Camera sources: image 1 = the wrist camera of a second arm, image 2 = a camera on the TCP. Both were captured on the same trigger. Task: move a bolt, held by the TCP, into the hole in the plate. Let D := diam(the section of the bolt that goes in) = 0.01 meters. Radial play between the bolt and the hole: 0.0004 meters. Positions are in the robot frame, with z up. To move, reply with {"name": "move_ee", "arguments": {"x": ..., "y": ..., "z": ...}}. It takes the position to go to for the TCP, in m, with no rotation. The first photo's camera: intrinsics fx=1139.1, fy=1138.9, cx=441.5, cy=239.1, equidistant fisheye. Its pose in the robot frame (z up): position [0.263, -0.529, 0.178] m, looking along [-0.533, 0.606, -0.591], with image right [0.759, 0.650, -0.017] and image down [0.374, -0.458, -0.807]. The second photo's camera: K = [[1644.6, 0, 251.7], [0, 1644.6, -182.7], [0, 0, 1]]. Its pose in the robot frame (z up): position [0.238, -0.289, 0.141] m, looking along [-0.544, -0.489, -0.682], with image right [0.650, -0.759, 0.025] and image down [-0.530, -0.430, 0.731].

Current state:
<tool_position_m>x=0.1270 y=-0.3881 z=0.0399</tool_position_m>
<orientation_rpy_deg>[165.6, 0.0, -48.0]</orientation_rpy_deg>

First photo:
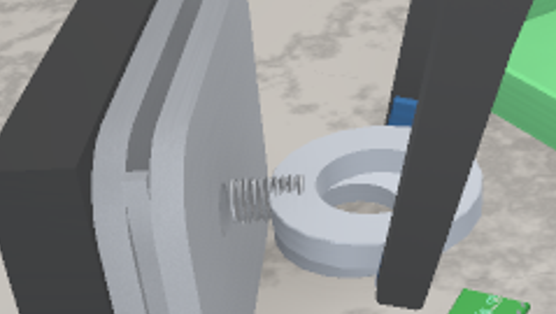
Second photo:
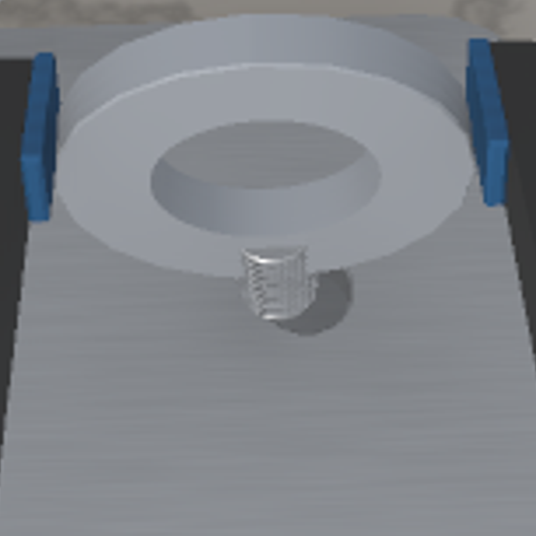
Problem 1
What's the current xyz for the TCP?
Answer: x=0.1270 y=-0.3881 z=0.0399
